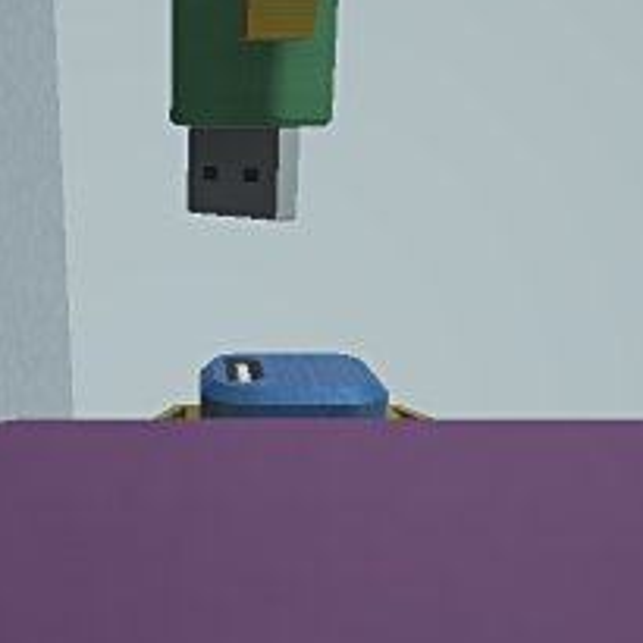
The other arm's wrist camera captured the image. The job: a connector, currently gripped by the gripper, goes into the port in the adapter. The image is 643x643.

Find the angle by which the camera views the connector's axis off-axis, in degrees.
86
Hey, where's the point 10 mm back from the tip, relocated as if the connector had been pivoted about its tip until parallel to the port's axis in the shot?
[247, 116]
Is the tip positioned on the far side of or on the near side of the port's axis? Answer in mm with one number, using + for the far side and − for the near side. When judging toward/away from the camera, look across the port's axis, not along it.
-31.1
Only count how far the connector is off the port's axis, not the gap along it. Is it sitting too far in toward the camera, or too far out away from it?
Too far in toward the camera
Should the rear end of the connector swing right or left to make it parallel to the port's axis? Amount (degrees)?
1° left
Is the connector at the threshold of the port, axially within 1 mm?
no
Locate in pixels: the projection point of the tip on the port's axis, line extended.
[246, 197]
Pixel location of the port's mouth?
[244, 368]
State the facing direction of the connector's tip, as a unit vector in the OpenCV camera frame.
[-0.01, 0.96, 0.28]
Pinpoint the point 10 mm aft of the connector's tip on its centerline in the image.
[248, 116]
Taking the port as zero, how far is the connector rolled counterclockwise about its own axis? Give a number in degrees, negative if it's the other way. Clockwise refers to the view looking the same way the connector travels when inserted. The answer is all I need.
39
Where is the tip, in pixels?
[245, 216]
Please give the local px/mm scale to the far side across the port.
1.6
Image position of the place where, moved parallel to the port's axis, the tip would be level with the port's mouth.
[242, 431]
